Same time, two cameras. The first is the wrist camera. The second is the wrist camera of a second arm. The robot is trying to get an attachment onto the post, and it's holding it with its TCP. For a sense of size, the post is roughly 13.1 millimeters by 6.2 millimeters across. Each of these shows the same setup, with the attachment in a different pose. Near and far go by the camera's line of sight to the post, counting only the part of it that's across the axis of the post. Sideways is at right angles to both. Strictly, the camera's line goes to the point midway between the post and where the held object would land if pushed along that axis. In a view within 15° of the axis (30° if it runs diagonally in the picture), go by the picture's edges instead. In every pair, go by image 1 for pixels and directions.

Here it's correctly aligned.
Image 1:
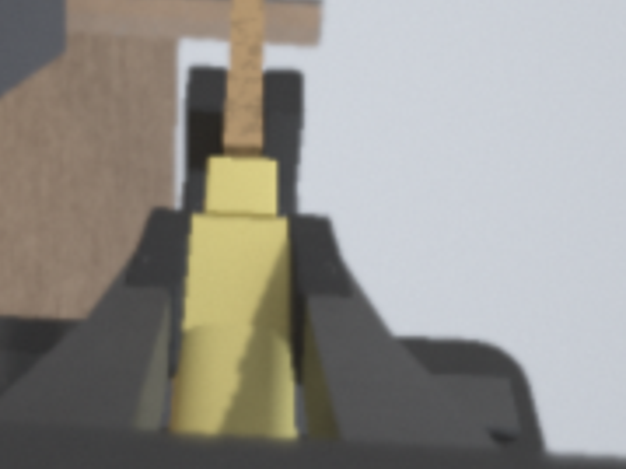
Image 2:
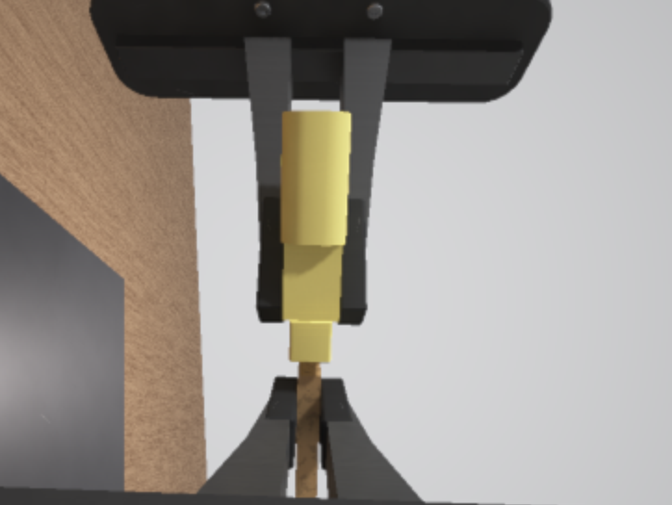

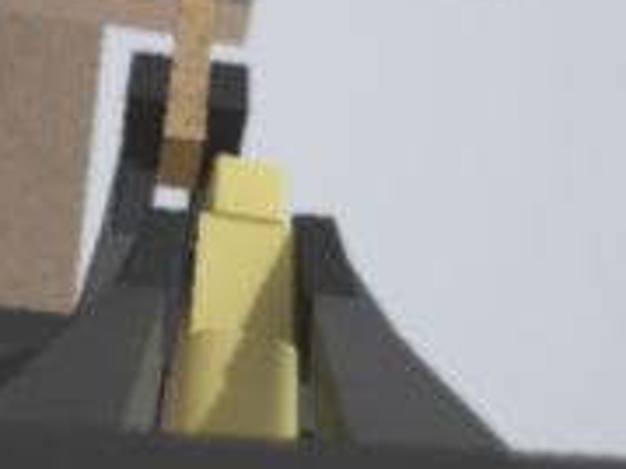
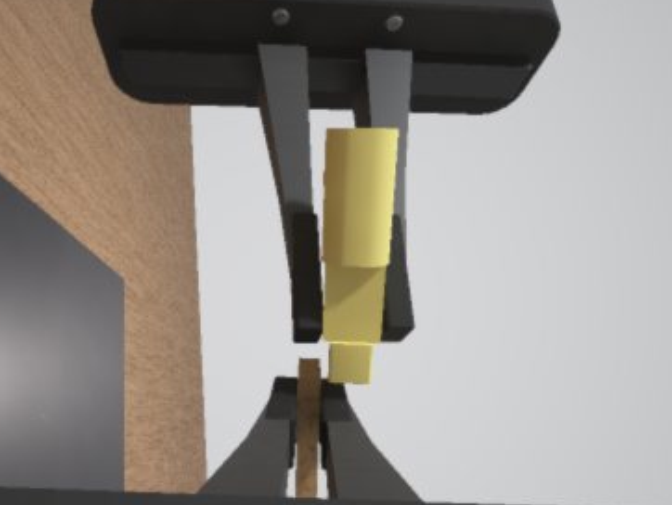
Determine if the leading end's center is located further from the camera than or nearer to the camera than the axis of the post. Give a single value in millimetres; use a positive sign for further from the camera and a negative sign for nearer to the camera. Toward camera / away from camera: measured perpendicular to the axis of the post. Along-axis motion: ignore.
4.6
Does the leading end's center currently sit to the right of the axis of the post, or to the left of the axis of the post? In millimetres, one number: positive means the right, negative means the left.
10.1
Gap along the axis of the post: 1.0 mm

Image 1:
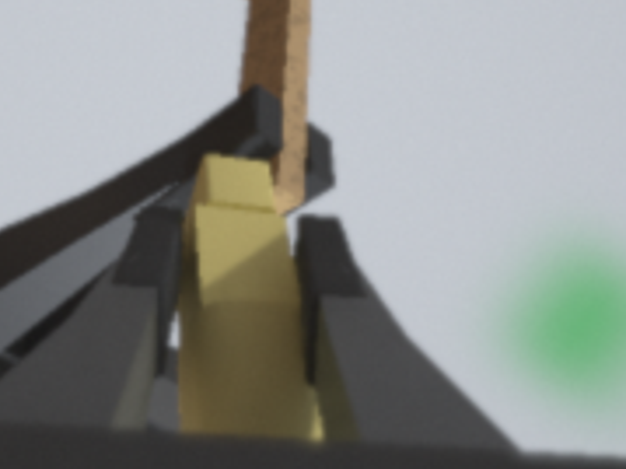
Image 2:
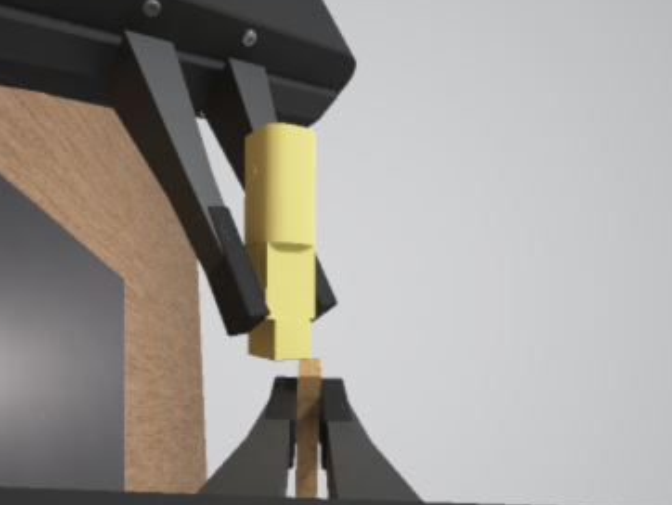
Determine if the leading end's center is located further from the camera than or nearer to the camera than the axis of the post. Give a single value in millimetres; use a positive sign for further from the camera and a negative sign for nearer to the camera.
-5.8
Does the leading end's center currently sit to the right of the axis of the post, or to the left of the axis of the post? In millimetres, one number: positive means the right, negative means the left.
-6.7
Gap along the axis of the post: 2.6 mm

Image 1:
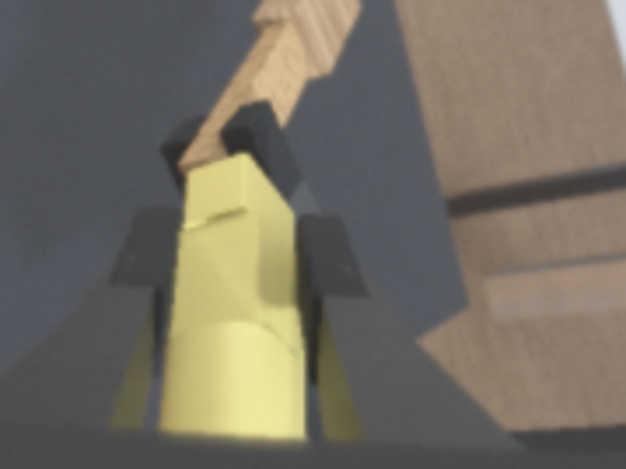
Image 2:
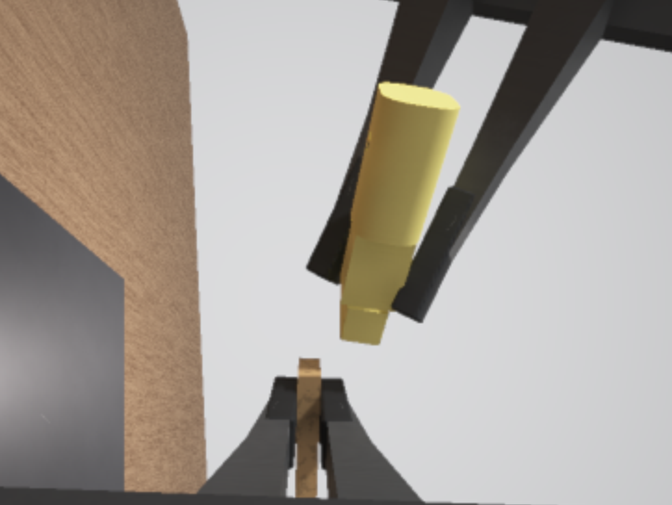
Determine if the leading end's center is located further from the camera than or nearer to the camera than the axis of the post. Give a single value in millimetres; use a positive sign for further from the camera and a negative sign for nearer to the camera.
-13.0
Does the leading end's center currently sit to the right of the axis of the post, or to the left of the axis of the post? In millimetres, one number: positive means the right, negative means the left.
5.4
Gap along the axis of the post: 11.4 mm

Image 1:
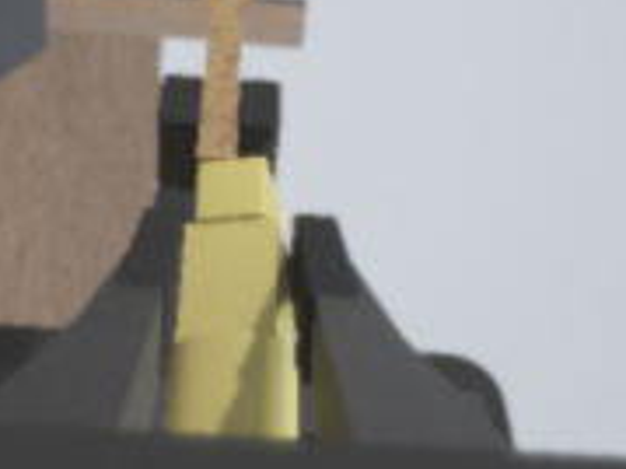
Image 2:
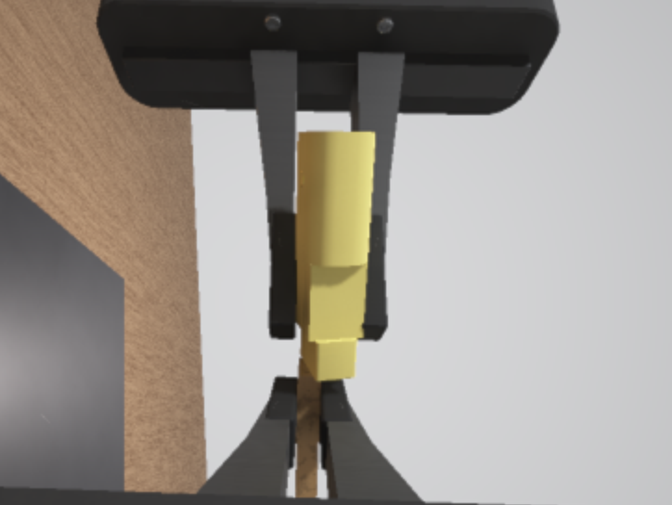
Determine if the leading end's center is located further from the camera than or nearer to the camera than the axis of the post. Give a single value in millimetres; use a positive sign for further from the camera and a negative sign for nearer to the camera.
0.8
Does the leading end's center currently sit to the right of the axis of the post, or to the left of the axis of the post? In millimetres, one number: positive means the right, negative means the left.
4.6
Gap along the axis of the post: 0.6 mm

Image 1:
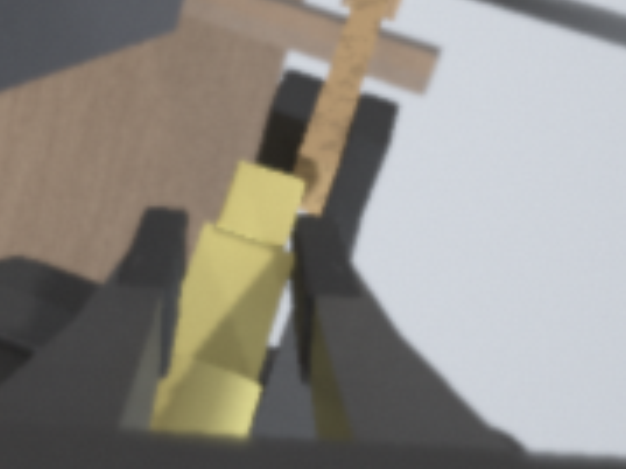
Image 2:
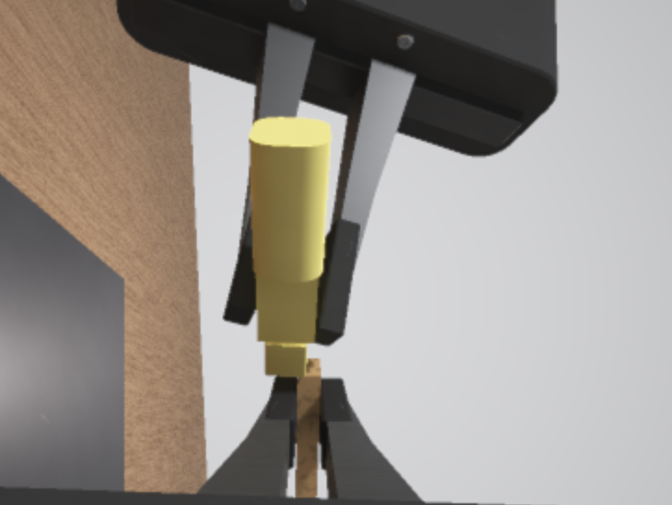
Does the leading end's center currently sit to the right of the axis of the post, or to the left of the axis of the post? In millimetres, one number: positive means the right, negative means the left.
-6.2
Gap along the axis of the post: 3.3 mm
